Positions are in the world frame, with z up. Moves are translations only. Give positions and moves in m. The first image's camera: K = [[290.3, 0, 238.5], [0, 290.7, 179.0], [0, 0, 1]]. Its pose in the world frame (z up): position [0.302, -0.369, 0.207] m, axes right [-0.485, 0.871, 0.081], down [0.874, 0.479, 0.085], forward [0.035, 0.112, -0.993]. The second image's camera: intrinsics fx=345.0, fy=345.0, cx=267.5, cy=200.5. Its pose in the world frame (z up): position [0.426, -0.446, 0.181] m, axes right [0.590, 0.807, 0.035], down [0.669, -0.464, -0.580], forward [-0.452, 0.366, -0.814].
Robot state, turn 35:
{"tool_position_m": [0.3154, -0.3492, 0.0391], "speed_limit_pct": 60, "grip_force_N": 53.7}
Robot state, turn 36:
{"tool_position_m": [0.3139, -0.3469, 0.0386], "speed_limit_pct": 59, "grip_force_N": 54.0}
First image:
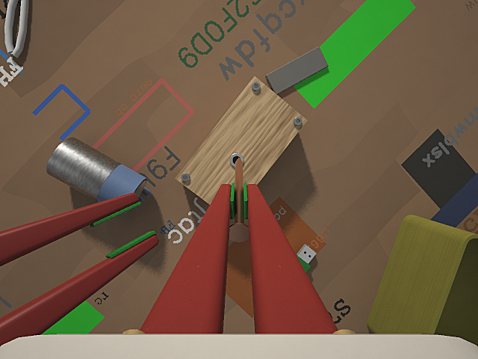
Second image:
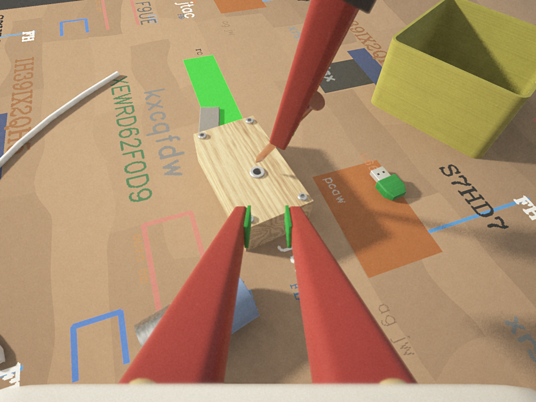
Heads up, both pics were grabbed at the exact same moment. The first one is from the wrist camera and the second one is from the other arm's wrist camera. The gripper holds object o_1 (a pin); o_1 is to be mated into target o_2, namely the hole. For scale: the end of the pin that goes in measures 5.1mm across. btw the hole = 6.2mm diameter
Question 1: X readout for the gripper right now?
0.3139

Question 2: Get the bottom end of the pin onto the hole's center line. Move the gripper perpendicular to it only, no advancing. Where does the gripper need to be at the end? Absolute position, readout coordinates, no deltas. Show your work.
Now at [0.3139, -0.3469, 0.0386]
Move by [0.0020, -0.0001, 0.0000]
x: 0.3139 + 0.0020 = 0.3159
y: -0.3469 - 0.0001 = -0.3470
z: 0.0386 + 0.0000 = 0.0386
Answer: [0.3159, -0.3470, 0.0386]

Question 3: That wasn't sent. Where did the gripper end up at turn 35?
[0.3154, -0.3492, 0.0391]
